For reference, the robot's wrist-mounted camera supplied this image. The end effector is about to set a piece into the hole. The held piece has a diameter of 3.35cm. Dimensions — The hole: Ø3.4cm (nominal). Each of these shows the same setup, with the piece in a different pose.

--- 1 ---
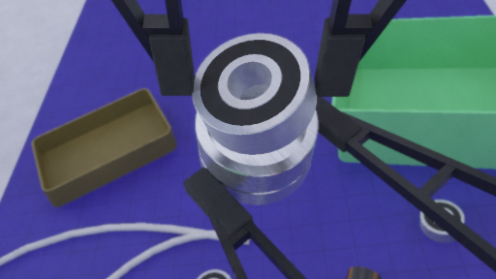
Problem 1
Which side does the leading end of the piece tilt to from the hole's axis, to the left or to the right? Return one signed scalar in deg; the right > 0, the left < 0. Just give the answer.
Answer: 15
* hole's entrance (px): (256, 119)
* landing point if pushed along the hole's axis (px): (257, 143)

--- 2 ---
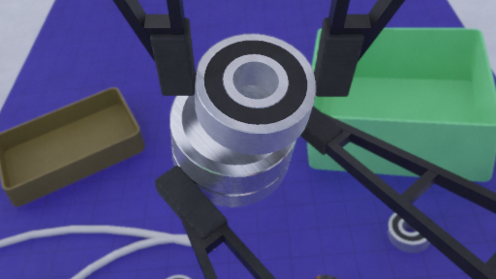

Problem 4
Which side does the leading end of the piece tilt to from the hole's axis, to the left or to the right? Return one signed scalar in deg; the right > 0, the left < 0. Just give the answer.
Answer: 0
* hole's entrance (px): (234, 117)
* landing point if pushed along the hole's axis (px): (248, 131)

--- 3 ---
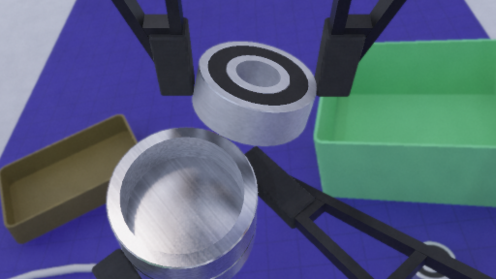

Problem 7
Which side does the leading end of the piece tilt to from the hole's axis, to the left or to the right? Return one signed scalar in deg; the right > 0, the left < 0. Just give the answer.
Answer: -13
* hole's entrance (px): (182, 191)
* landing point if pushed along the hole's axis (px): (249, 119)

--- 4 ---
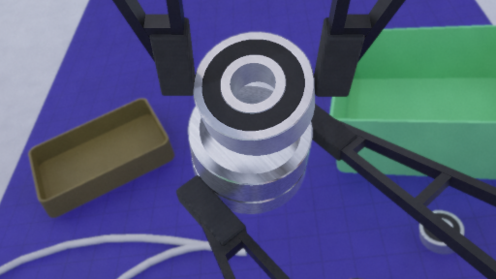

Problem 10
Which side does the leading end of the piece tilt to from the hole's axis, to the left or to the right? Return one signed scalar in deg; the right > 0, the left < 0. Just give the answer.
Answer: 7
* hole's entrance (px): (250, 127)
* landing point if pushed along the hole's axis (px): (255, 142)

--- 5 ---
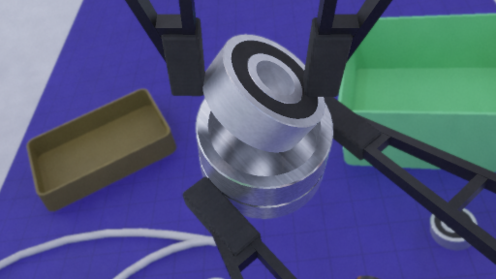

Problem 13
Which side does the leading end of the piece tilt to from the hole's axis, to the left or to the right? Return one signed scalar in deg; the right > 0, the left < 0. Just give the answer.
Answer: -30
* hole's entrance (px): (264, 124)
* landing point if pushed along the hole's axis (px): (253, 121)

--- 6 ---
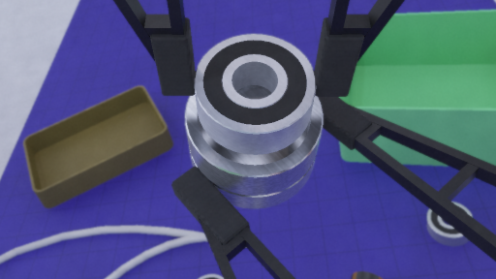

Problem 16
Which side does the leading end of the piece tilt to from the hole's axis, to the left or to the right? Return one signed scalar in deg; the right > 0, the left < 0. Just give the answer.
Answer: 0
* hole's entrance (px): (253, 113)
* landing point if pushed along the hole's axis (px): (253, 113)

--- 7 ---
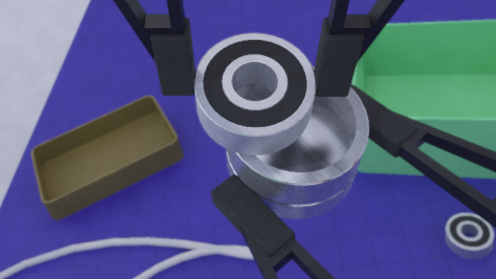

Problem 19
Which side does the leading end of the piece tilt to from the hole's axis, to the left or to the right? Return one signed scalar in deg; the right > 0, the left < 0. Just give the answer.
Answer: 0
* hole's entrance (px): (296, 118)
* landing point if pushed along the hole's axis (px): (253, 106)

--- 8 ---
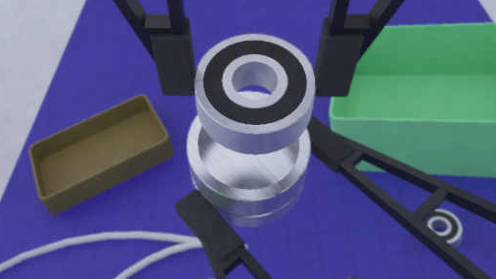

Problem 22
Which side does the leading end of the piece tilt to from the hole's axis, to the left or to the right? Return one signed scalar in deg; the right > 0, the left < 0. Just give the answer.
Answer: 0
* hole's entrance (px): (248, 141)
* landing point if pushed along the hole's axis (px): (252, 148)
